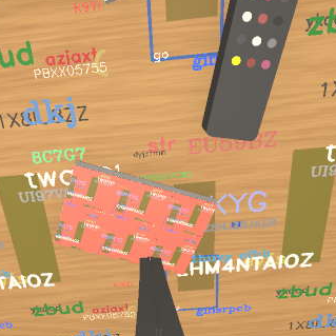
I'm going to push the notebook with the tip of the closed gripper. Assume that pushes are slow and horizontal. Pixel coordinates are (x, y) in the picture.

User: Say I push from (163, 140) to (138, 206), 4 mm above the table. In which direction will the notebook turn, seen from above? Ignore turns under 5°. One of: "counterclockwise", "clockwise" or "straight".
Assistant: straight
